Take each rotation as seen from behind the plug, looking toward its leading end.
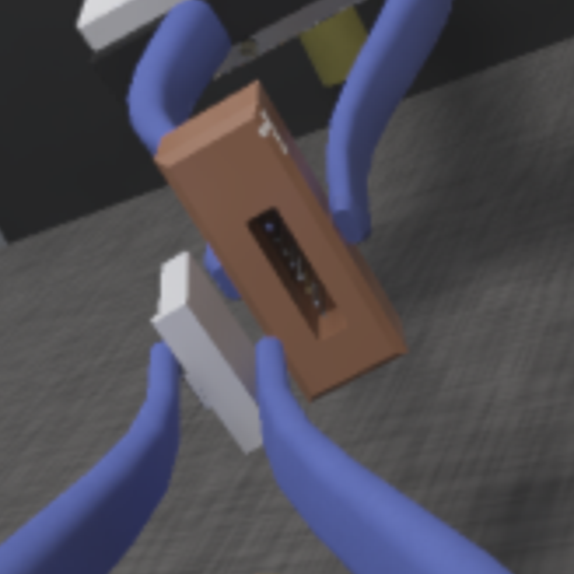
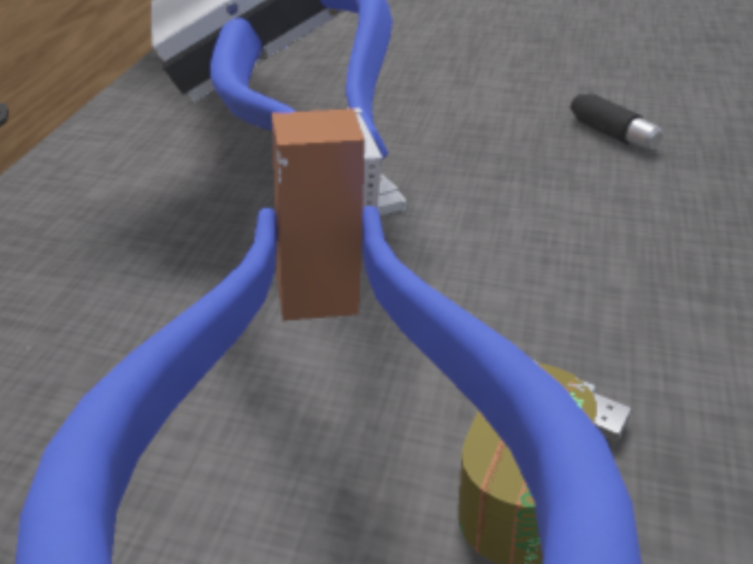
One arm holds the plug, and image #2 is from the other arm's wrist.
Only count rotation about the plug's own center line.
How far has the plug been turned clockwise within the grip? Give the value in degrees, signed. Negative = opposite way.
-30

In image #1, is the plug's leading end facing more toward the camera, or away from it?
away
